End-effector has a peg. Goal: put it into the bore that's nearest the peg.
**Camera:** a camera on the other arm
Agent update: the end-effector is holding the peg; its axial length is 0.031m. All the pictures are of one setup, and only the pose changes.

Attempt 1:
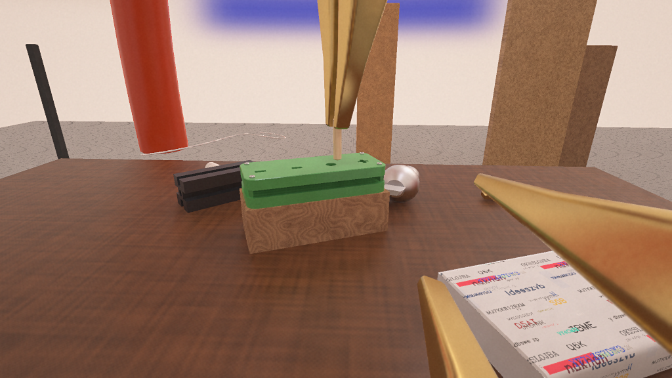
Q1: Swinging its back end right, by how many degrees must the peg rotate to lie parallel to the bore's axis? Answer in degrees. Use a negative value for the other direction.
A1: 0
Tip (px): [337, 159]
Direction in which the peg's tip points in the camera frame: [0.00, 0.94, 0.35]
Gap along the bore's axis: 5 mm

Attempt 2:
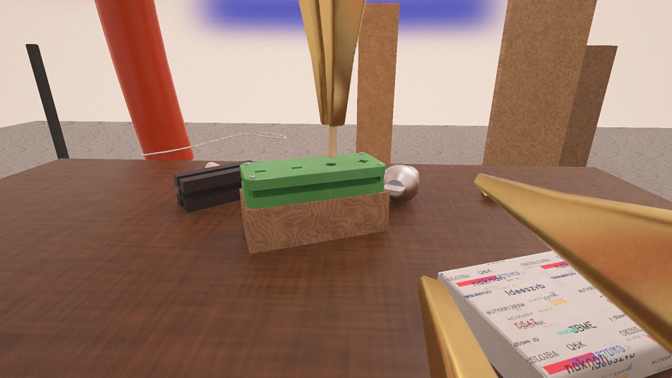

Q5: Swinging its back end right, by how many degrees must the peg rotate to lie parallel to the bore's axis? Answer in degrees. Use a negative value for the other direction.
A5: -1
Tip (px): [332, 157]
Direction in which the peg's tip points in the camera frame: [-0.02, 0.92, 0.38]
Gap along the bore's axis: 8 mm

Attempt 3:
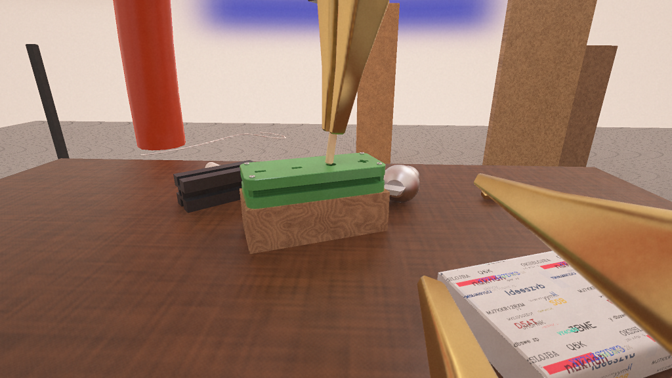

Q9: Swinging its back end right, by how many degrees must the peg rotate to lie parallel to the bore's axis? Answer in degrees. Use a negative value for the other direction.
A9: -8
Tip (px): [328, 163]
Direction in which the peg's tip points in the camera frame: [-0.14, 0.94, 0.31]
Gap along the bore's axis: 1 mm

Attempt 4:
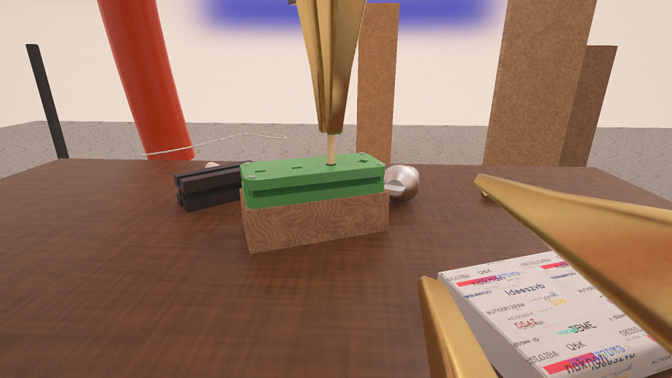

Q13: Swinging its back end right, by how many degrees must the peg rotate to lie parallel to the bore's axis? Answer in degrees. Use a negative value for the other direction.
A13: 0
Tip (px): [330, 164]
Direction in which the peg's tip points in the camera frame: [0.00, 0.94, 0.35]
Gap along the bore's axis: 0 mm
